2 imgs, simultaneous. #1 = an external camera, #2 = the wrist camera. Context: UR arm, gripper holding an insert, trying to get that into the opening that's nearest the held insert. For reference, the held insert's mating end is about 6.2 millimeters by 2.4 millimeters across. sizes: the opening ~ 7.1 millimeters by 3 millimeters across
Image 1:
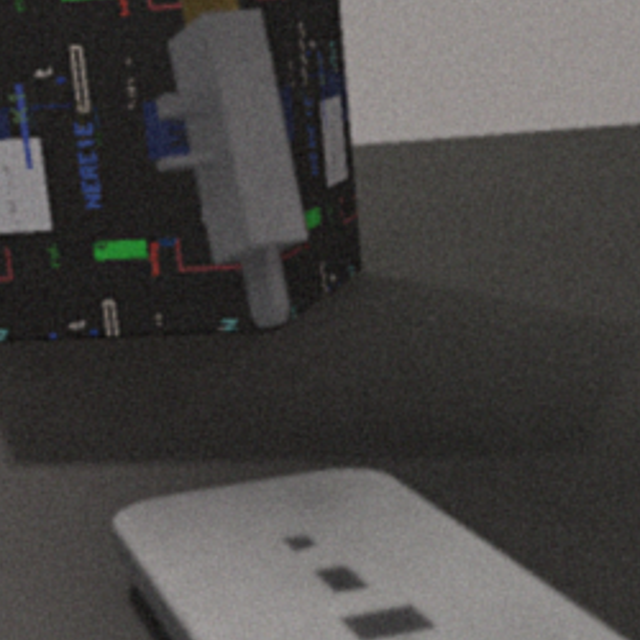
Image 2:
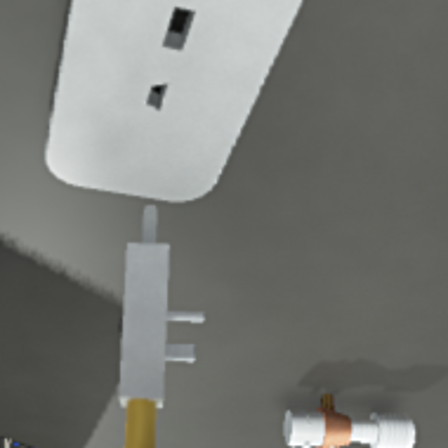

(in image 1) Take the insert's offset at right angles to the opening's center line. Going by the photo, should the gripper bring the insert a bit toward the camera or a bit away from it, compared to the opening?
A bit toward the camera, 2.5 mm.
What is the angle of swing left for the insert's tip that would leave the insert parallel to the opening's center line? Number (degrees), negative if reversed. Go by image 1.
6
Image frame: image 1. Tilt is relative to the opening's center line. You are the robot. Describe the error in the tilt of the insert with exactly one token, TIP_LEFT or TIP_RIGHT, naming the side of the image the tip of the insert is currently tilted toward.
TIP_RIGHT
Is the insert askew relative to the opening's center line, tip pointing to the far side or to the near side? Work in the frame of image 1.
near side
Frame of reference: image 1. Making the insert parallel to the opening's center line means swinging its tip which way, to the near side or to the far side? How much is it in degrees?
far side, 15°
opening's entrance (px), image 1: (300, 541)
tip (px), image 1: (275, 323)
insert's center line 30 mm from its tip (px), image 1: (222, 67)
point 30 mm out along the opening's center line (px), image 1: (275, 290)
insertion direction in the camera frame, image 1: [0.09, 0.95, 0.31]
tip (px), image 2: (150, 209)
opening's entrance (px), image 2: (156, 96)
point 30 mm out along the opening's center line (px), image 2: (154, 219)
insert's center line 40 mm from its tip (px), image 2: (140, 434)
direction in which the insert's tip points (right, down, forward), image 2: [0.04, -0.97, 0.26]
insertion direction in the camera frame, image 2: [0.01, -0.85, 0.52]
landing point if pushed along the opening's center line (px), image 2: (152, 106)
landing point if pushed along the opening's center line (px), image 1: (296, 535)
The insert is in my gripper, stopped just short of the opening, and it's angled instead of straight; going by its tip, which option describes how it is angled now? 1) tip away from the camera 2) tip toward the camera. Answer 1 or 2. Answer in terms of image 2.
2
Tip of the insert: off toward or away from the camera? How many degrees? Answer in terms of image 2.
Toward, 16°
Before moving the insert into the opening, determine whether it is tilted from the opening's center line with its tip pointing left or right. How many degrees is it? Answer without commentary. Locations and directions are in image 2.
right, 2°
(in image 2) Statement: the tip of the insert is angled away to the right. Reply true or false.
true
